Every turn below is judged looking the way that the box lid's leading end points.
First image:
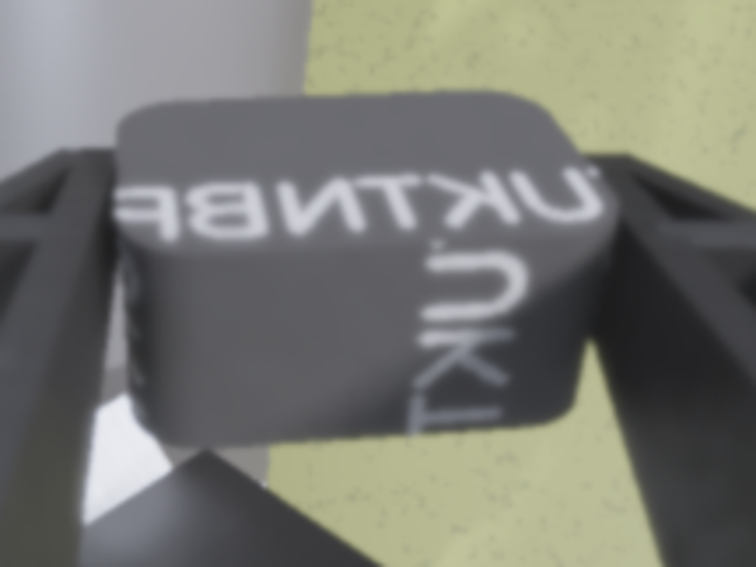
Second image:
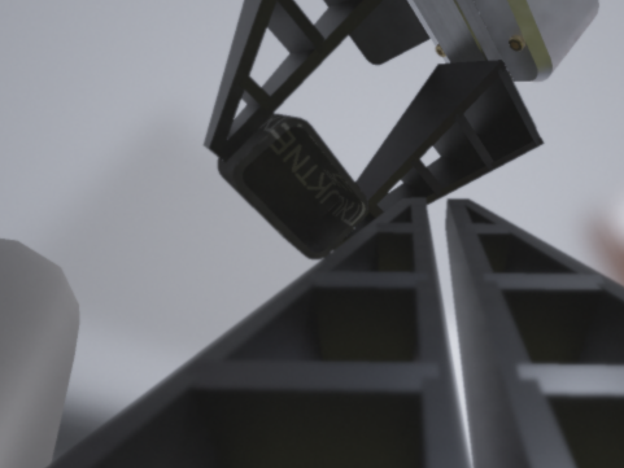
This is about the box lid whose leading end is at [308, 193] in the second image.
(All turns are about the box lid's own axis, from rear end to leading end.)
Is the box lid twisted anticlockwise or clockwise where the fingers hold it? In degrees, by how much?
7° anticlockwise
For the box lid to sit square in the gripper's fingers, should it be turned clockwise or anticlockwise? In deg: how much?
7° clockwise
